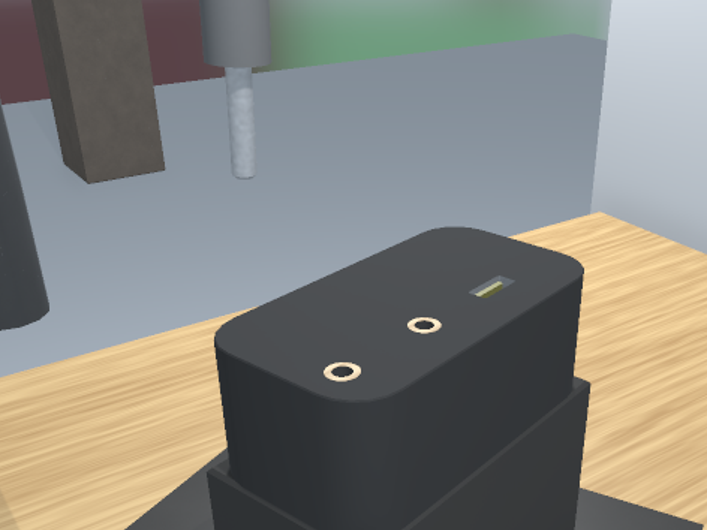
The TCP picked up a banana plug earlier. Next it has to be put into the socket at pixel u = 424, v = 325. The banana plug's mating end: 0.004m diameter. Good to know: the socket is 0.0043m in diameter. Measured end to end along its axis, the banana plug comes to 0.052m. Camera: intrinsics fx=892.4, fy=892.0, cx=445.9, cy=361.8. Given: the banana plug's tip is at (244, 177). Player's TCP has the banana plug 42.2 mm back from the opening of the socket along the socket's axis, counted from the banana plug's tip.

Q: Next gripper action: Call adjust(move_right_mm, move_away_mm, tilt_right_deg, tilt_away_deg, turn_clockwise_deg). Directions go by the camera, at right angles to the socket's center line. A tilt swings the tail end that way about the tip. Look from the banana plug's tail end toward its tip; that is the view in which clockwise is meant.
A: adjust(31.8, 27.3, -2, -1, 0)

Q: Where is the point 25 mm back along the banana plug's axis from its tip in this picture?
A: (235, 12)

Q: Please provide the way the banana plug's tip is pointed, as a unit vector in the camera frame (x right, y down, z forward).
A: [-0.05, 0.88, 0.47]

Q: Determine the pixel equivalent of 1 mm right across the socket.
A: 4.6

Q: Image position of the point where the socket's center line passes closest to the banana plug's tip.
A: (425, 129)

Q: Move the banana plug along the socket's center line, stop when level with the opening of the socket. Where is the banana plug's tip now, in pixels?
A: (266, 399)
